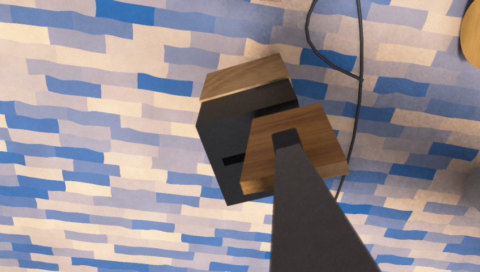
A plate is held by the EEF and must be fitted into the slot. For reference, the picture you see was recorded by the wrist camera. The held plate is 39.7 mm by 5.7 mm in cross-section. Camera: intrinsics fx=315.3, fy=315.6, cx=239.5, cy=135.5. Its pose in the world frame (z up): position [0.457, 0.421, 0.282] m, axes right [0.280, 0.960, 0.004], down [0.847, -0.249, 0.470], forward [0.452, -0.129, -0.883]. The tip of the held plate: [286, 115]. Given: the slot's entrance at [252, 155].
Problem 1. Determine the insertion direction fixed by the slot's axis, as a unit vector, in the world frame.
[0.00, 0.00, -1.00]
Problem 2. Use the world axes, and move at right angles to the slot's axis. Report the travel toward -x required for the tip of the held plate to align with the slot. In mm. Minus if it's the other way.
-26
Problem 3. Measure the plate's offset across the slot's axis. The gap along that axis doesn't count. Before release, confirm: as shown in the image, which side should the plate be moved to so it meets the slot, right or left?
Left
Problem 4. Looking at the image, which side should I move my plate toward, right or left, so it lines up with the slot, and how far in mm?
Left, 25 mm
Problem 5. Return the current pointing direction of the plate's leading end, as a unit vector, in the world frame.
[0.13, 0.08, -0.99]
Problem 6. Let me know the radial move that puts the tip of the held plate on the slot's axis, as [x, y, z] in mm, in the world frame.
[25.7, -27.4, 0.0]
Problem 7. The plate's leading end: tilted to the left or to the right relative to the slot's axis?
Right
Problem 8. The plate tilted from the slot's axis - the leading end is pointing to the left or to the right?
Right
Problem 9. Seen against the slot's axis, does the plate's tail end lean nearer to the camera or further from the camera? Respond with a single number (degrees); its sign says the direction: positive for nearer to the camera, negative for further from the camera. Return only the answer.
7
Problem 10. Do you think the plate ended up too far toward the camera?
Yes
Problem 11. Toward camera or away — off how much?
28 mm toward the camera.
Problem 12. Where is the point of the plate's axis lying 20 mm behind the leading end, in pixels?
[288, 127]
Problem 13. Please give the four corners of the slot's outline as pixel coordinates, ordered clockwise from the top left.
[221, 158], [281, 143], [283, 151], [224, 166]
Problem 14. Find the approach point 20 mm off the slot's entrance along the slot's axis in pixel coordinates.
[253, 172]
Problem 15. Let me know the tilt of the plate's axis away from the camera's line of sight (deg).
19°
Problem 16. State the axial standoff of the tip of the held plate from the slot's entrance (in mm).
8 mm
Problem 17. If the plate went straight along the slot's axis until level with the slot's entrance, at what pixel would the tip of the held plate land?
[285, 109]
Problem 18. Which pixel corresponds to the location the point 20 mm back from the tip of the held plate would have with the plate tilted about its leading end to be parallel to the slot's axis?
[292, 130]
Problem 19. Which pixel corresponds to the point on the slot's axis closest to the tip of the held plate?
[253, 162]
